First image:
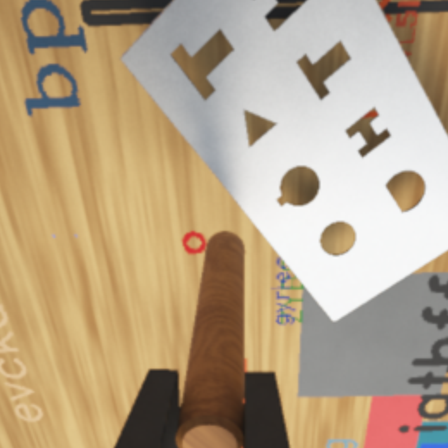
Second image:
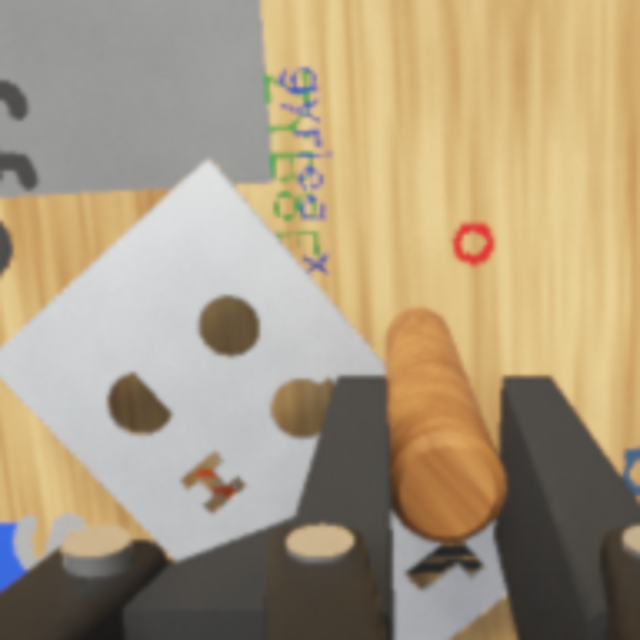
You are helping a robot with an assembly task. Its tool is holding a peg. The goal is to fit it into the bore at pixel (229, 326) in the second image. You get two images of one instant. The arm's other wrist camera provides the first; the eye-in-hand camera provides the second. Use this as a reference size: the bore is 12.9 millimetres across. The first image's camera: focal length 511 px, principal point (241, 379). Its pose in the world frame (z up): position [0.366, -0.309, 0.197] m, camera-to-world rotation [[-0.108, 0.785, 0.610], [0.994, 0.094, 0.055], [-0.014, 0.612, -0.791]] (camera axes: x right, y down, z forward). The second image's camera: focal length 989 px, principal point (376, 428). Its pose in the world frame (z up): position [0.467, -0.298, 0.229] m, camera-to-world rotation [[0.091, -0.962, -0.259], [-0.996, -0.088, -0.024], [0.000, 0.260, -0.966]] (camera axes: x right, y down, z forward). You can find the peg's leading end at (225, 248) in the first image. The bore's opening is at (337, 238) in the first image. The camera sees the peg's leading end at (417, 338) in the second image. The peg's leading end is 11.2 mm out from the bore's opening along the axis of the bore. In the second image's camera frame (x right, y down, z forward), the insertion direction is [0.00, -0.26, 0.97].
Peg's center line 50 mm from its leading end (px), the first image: (218, 330)
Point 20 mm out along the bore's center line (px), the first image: (346, 264)
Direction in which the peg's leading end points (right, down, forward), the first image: [0.01, -0.61, 0.79]
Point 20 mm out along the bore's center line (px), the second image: (213, 344)
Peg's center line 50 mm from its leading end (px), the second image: (429, 400)
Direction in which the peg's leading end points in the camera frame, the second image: [0.01, -0.27, 0.96]
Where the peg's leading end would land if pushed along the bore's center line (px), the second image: (415, 329)
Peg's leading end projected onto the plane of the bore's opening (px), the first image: (226, 235)
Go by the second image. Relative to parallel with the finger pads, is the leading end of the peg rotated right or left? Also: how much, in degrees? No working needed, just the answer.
0°
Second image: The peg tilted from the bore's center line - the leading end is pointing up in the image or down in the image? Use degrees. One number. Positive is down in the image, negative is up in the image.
0
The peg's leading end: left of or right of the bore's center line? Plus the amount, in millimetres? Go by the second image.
Right, 38.1 mm
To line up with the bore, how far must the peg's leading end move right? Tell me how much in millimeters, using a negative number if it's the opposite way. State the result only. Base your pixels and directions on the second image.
-38.1
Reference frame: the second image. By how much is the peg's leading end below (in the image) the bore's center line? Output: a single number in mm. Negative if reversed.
0.5
